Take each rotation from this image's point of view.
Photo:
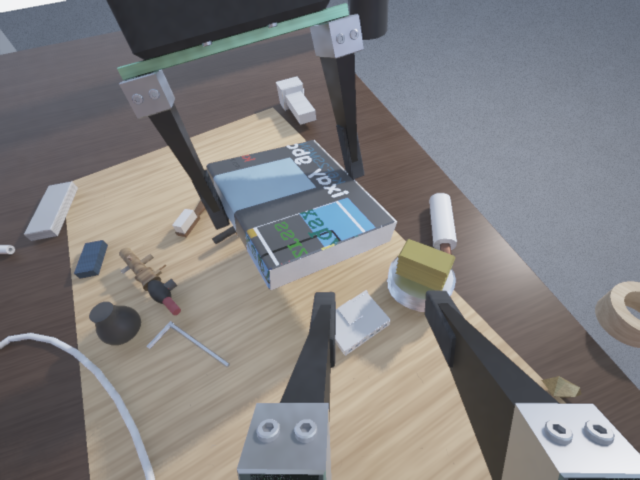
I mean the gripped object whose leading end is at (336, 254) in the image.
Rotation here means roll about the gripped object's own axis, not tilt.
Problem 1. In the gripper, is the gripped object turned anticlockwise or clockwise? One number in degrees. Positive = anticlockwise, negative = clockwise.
-13
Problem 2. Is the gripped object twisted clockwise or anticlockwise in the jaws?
clockwise
